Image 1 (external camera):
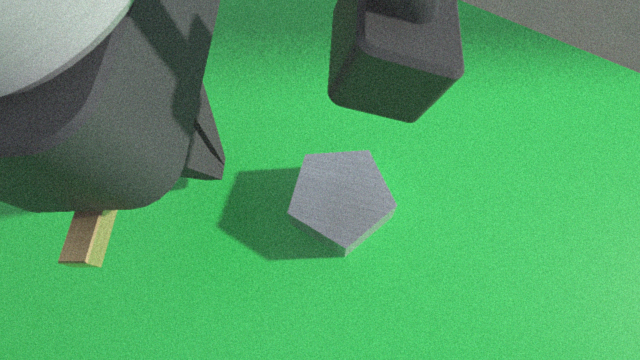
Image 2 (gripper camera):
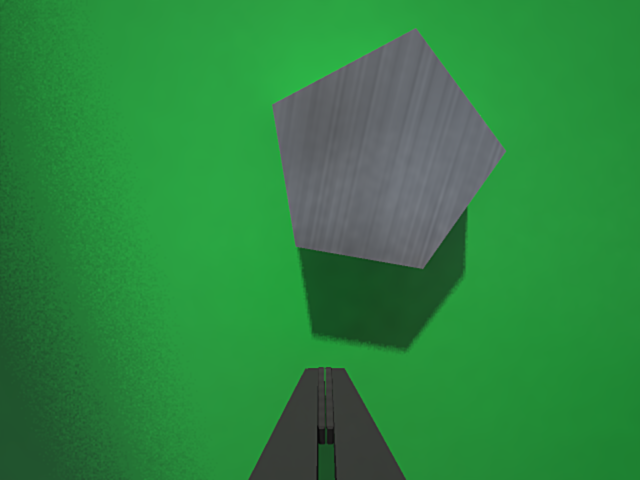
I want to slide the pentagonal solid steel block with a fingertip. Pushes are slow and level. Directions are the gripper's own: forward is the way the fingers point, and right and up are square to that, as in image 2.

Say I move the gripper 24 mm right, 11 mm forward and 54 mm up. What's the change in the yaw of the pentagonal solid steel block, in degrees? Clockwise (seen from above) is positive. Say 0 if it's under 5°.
-29
